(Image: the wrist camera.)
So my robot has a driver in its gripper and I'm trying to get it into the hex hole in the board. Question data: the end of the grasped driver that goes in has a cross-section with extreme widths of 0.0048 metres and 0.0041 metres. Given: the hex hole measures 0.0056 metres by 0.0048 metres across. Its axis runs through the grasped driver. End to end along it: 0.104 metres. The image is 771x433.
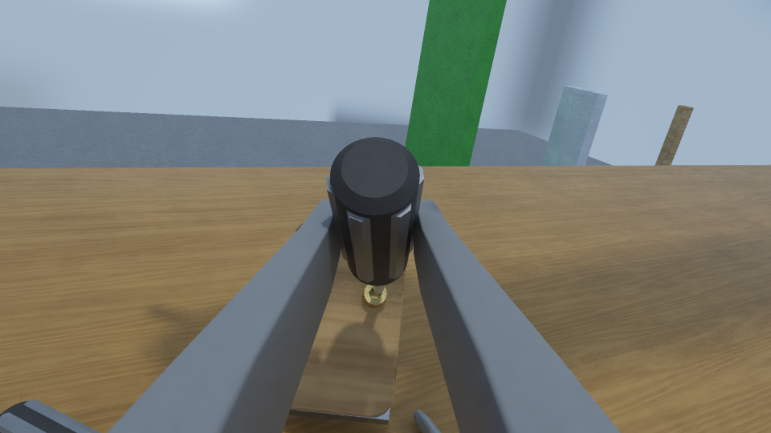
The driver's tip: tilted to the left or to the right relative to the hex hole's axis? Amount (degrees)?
right, 6°
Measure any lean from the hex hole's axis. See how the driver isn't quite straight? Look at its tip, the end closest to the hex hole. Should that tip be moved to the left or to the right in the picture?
Left
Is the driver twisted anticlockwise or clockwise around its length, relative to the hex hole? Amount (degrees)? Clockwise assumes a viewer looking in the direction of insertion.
anticlockwise, 6°
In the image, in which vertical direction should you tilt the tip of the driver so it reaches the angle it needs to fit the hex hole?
Up
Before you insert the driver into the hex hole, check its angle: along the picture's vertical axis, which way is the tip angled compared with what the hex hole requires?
Down
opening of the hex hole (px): (375, 293)
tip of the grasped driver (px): (378, 289)
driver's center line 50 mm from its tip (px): (377, 249)
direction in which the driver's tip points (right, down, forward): [0.00, 0.42, 0.91]
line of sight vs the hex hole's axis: 12°
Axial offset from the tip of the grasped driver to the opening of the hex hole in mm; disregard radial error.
Can't tell exactly from nearly end-on: roughly 0 to 16 mm. A look from the side would settle it.
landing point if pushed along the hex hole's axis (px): (377, 292)
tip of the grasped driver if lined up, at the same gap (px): (376, 290)
